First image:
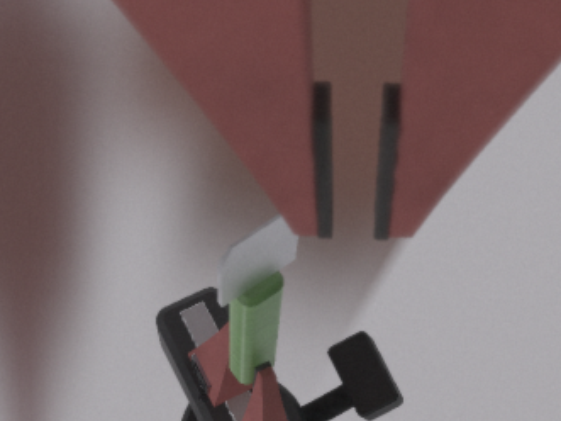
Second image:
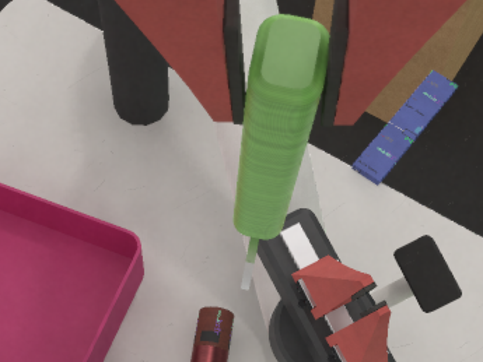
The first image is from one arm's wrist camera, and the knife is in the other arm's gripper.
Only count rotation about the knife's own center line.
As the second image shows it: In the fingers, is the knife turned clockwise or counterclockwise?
clockwise
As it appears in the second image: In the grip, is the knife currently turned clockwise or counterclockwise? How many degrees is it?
clockwise, 9°
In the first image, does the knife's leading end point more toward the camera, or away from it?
toward
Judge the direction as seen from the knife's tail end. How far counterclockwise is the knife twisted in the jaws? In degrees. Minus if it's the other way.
-9
